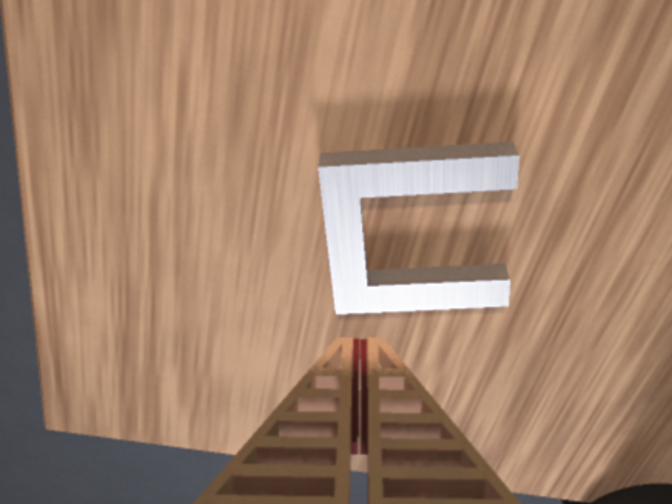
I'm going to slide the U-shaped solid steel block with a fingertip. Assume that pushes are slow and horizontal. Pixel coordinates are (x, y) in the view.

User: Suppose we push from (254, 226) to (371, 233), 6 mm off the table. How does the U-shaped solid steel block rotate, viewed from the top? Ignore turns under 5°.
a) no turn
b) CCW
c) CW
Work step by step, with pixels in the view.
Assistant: In the view, it goes mostly right.
The center of mass is at (401, 234).
The push's line passes through the center of mass.
Pushing right, through the center of mass, slides it with almost no turn.
Answer: a
